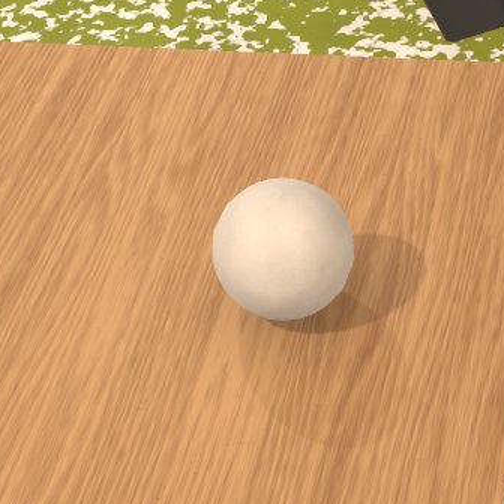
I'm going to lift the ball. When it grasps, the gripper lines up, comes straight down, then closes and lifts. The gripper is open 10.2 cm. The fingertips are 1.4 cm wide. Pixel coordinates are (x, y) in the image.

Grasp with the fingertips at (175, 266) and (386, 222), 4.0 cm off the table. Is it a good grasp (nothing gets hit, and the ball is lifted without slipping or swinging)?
Yes
